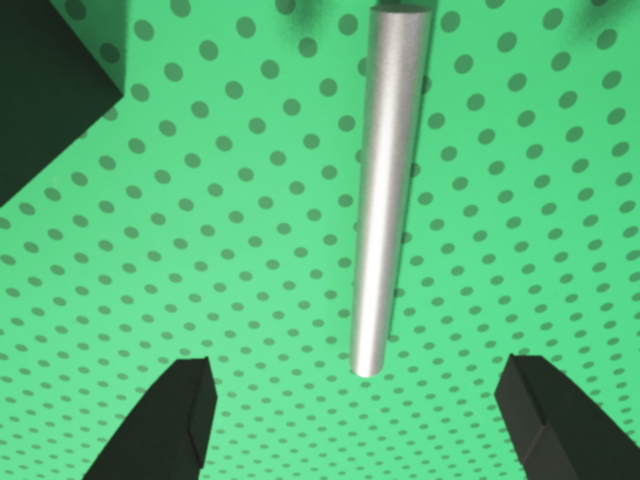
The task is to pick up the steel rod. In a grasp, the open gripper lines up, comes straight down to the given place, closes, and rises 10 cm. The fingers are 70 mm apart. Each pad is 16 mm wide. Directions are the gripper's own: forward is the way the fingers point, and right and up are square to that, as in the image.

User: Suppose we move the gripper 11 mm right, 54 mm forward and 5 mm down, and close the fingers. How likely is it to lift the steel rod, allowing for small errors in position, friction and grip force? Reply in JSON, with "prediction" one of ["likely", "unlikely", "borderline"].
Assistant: {"prediction": "unlikely"}
